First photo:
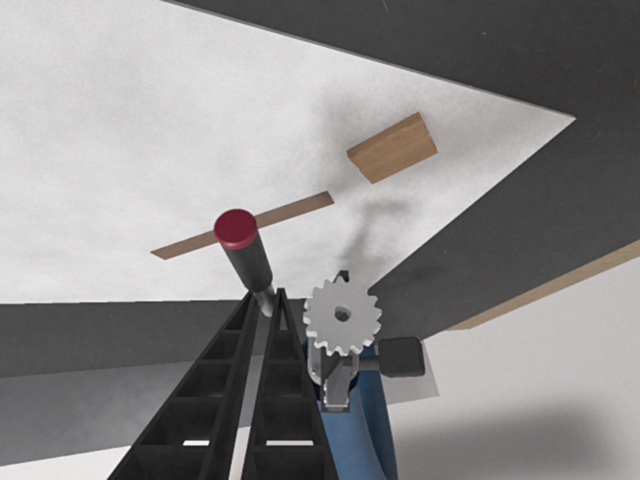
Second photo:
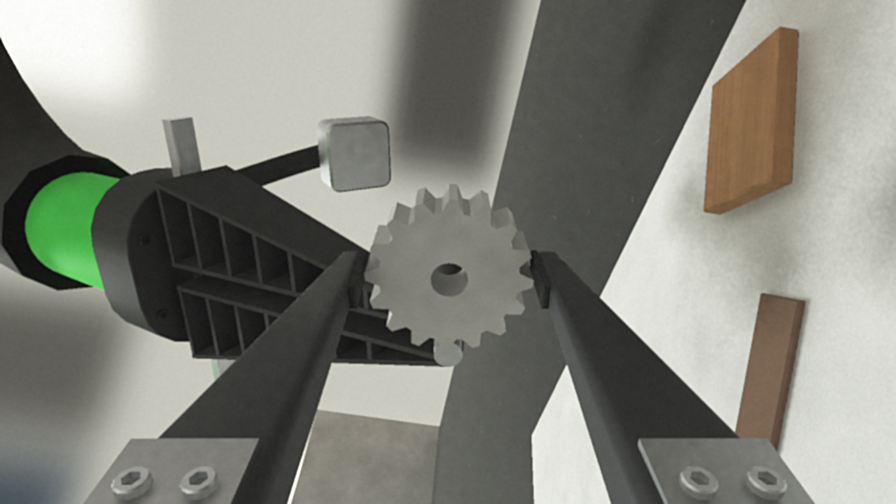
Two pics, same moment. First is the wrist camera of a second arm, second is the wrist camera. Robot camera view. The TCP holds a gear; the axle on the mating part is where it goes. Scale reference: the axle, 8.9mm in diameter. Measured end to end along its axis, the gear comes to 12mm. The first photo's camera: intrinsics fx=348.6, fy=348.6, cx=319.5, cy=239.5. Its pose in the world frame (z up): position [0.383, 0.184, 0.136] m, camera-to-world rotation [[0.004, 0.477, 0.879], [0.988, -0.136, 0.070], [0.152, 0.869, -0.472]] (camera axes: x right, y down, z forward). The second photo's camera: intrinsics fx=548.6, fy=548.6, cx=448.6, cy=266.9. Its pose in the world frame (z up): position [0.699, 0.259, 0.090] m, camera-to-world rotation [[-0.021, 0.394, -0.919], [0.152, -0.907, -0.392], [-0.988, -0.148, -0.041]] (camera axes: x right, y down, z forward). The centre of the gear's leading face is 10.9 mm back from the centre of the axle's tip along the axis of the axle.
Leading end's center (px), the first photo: (342, 313)
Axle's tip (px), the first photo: (270, 307)
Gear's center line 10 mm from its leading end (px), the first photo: (341, 318)
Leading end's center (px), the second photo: (449, 259)
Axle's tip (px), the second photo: (448, 354)
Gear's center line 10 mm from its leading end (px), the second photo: (449, 276)
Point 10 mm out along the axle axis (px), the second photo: (448, 373)
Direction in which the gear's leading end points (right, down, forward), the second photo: [0.00, -0.43, 0.90]
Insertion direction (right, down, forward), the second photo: [0.00, -0.40, 0.92]
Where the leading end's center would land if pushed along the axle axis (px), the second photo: (449, 244)
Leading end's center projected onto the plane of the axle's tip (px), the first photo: (344, 307)

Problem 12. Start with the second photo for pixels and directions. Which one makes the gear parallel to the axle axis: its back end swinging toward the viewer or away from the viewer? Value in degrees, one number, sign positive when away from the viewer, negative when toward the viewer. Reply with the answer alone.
-2

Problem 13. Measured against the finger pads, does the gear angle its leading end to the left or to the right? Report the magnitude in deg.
0°

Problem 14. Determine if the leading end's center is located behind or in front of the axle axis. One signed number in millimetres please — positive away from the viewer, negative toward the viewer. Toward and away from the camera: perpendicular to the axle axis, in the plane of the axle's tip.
-36.8

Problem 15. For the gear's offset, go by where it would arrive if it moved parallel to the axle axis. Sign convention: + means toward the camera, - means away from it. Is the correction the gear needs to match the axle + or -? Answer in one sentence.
The correction is -.
